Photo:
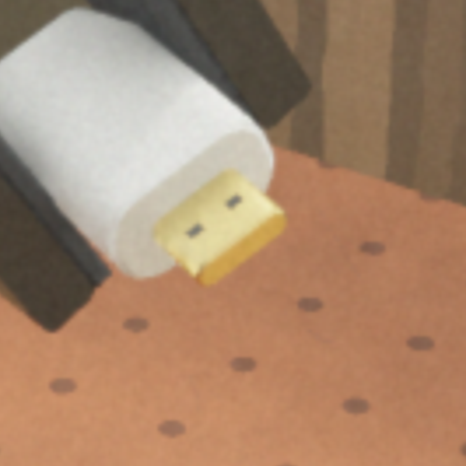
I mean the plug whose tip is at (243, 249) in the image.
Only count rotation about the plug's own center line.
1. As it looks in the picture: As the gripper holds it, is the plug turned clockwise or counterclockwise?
Clockwise
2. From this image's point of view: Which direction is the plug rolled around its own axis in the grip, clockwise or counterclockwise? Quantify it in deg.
Clockwise, 7°
